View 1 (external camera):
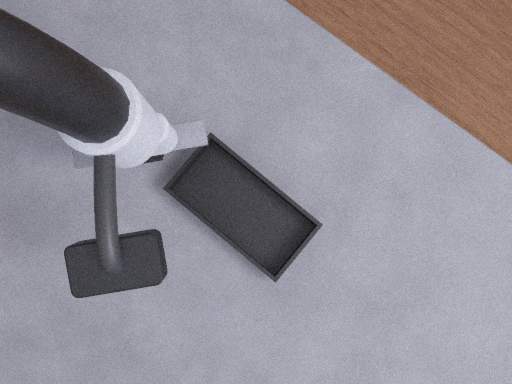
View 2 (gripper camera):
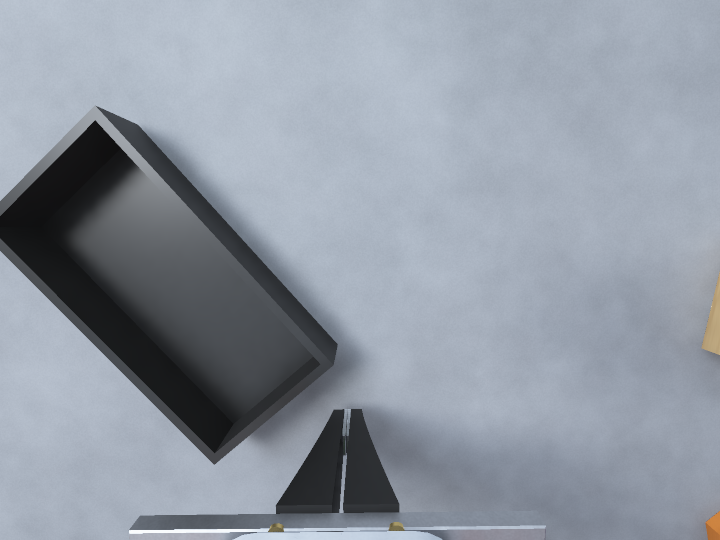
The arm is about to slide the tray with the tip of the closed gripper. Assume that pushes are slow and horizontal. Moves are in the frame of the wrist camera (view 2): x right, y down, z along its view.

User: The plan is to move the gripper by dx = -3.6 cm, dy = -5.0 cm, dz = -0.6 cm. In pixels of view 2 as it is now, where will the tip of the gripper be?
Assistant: [272, 319]

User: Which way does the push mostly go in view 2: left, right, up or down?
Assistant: up

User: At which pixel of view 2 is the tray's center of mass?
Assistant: [180, 289]

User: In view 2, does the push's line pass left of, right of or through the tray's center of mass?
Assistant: Right of it

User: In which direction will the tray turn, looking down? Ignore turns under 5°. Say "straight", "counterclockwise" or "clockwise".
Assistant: counterclockwise

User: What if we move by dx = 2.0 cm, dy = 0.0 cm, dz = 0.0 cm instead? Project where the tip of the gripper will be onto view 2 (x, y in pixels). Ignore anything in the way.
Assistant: [386, 417]
